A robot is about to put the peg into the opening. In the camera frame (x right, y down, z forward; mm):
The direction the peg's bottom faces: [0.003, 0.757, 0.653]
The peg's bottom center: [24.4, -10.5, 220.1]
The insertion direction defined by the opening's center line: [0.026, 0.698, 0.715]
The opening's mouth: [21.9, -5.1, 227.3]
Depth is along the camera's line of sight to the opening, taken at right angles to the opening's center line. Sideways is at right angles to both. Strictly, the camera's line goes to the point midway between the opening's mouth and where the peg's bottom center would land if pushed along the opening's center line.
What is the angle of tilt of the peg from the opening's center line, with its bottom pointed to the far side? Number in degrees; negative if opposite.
-5.0
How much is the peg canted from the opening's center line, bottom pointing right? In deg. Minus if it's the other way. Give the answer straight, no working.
-0.7
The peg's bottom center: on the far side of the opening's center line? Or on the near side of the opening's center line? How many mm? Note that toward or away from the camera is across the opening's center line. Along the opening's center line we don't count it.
0.8 mm to the near side
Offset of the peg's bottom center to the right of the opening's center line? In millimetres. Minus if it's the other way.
2.9
